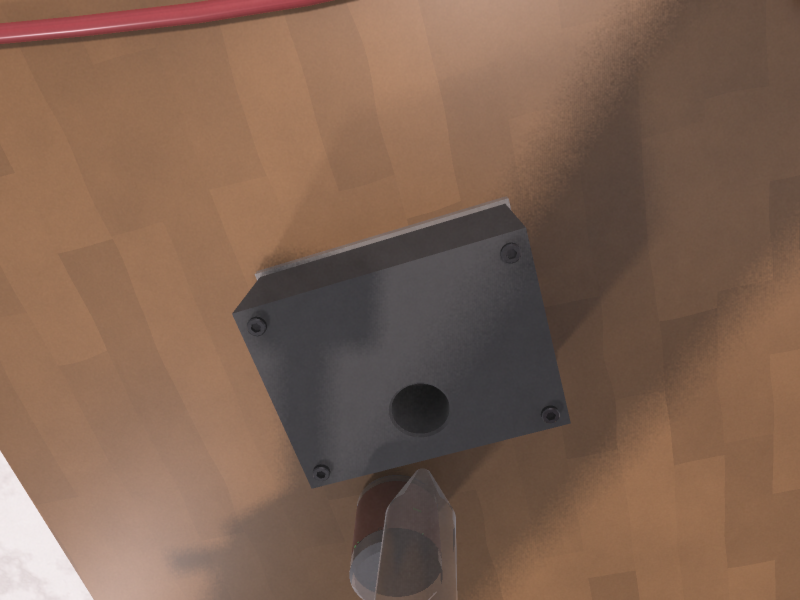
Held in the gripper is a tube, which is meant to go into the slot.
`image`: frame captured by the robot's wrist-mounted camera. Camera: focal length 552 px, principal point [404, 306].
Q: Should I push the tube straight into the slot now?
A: Not yet. Tilt the tube's back end 4° right and 3° towards the camera, pivoting on its tip. Then slide it straight in.
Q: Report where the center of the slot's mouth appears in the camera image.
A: [420, 410]
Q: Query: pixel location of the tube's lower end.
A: [422, 474]
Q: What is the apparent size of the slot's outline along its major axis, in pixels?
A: 58 px
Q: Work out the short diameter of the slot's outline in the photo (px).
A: 50 px
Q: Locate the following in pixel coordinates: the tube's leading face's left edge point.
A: [415, 474]
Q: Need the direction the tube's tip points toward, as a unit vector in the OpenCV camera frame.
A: [0.07, -0.41, 0.91]
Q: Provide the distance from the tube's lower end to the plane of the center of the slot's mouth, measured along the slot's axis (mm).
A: 30.3 mm
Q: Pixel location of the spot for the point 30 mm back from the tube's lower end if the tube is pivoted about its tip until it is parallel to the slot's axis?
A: [427, 571]
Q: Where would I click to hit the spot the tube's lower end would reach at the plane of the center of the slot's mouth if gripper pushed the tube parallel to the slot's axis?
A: [419, 409]
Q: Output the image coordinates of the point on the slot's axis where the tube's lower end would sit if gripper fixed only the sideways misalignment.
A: [423, 475]
